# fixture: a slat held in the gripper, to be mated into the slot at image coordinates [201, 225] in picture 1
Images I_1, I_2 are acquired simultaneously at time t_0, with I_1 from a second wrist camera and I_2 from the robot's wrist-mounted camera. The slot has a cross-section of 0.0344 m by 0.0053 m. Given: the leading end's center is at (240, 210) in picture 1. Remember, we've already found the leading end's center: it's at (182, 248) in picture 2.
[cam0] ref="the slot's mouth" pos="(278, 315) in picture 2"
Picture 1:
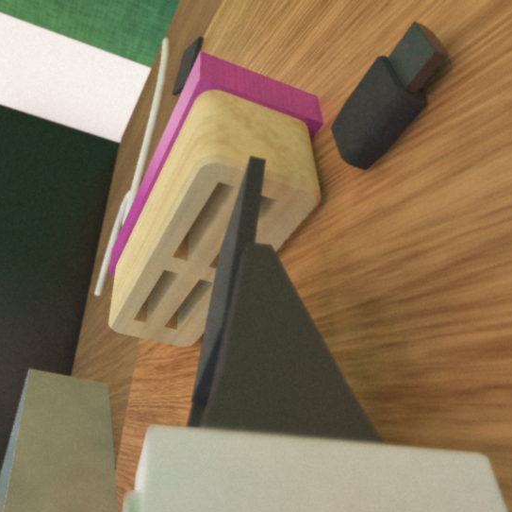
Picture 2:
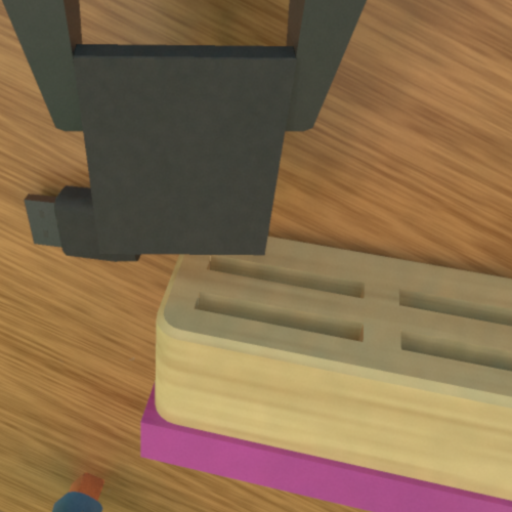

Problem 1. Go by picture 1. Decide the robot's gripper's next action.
Swing the slat's rear end 9 degrees right and 4 degrees away from the camera, pivoting on its leading end. Twist it 14 degrees clockwise, as seen from its rear end. Shift the slat 10.4 mm left and 18.4 mm away from the camera. Then slide it straight in.
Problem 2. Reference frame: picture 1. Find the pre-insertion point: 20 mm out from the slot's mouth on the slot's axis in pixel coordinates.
(201, 280)
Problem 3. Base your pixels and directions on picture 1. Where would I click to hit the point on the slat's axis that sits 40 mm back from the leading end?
(217, 348)
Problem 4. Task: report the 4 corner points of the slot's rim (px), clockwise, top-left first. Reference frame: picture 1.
(218, 181), (236, 187), (187, 261), (172, 257)
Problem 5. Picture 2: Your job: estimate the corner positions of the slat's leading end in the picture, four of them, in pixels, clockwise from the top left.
(101, 240), (263, 242), (264, 255), (99, 254)
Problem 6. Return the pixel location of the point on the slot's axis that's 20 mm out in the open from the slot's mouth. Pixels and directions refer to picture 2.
(292, 240)
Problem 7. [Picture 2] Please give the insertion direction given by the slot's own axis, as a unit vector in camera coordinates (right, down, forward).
[-0.04, 0.78, 0.63]
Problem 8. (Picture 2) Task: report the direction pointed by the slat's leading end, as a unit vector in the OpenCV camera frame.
[-0.01, 0.67, 0.75]
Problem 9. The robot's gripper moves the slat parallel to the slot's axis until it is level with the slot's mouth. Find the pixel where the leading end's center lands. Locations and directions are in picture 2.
(180, 292)
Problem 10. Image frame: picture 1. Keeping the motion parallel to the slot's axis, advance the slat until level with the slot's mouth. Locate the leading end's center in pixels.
(238, 175)
